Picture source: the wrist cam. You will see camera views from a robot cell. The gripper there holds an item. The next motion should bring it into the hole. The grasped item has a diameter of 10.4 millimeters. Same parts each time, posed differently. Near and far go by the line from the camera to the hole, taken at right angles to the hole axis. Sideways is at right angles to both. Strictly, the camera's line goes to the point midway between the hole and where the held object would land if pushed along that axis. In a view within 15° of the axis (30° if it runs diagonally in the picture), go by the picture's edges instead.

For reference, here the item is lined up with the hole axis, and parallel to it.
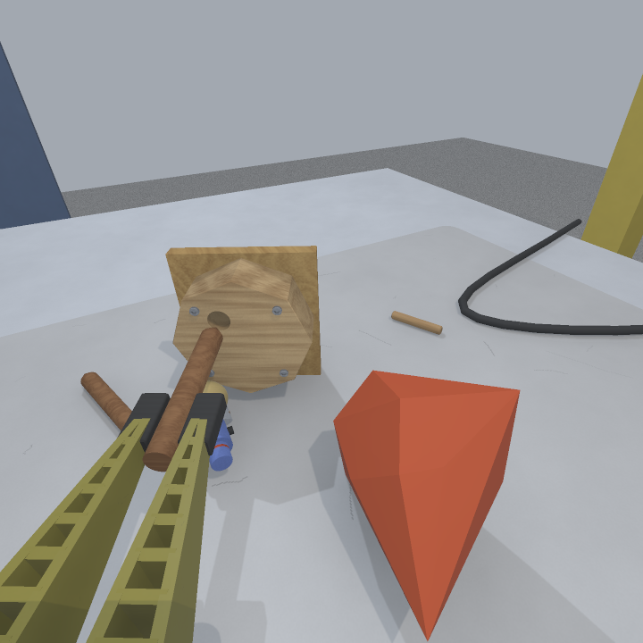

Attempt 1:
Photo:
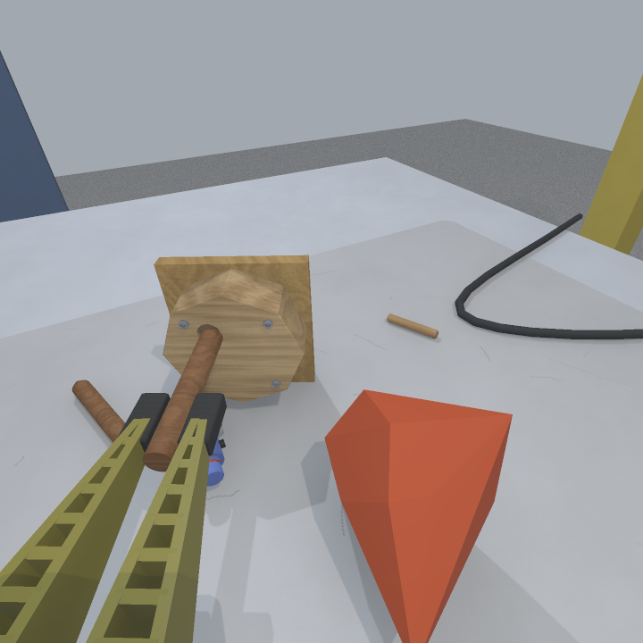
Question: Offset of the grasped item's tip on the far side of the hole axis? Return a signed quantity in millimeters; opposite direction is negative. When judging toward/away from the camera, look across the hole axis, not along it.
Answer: -5
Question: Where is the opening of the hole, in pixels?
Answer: [208, 333]
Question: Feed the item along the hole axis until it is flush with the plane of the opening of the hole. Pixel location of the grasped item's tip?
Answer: [215, 328]

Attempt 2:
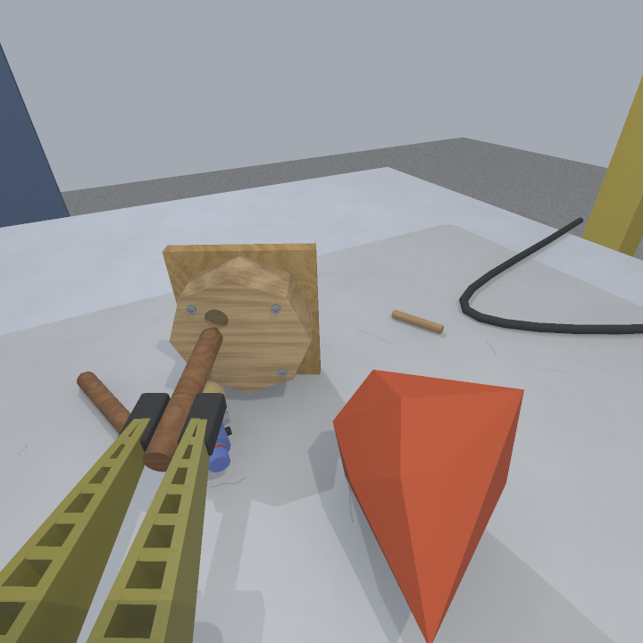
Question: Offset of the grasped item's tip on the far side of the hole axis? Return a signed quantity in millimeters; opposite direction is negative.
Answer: 2
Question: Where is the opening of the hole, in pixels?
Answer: [216, 319]
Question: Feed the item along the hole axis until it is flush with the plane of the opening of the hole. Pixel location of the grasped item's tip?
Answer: [217, 323]

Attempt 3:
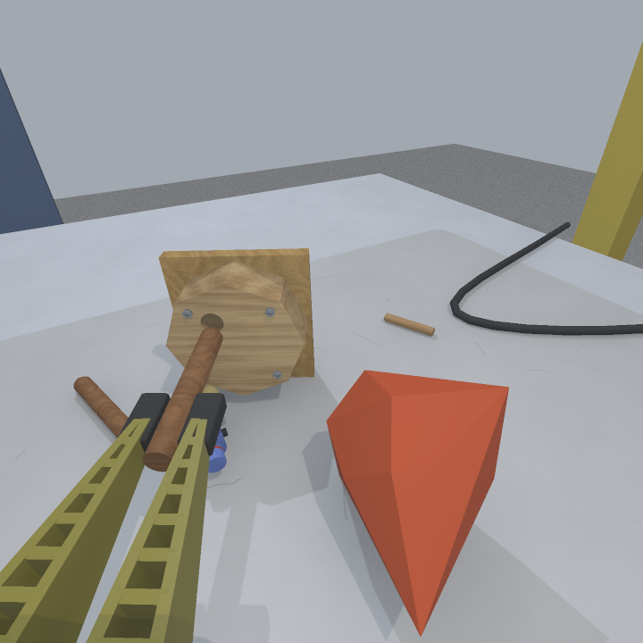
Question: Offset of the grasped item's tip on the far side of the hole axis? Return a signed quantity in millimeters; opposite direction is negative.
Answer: -3
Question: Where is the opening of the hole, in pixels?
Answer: [212, 323]
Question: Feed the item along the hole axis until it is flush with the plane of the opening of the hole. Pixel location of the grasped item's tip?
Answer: [218, 320]
